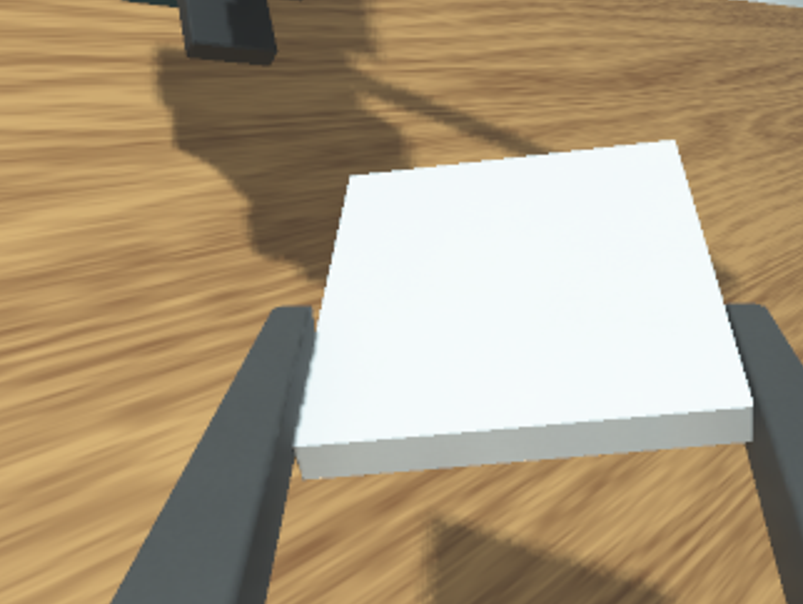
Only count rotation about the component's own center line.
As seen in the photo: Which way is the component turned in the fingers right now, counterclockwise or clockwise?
counterclockwise
